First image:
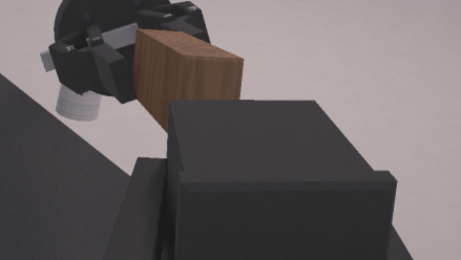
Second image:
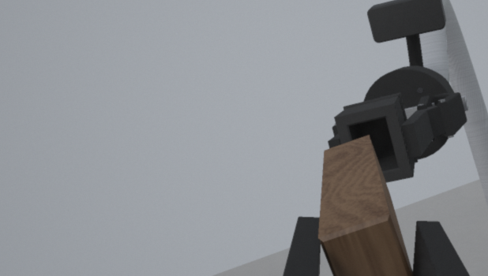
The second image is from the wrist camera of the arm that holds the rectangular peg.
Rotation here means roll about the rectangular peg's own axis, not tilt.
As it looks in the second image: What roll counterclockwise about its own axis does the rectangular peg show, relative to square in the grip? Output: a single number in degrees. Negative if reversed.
22
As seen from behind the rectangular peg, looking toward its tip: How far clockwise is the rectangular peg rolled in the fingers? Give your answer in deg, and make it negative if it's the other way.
-22
